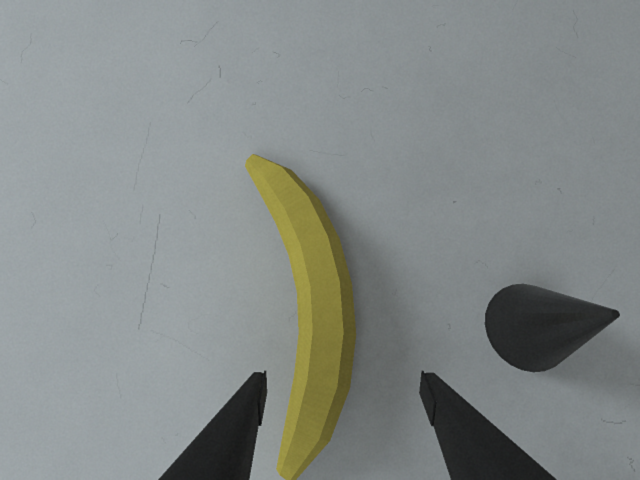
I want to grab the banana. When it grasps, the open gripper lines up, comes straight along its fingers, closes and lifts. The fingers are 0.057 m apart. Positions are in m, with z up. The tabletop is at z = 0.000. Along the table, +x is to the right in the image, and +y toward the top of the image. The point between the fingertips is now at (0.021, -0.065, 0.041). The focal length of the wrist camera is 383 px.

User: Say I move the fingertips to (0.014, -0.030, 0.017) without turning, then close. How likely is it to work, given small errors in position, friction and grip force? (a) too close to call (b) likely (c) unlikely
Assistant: a

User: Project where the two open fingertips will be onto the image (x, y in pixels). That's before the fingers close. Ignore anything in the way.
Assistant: (260, 296) and (384, 296)

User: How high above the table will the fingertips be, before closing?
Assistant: 0.017 m
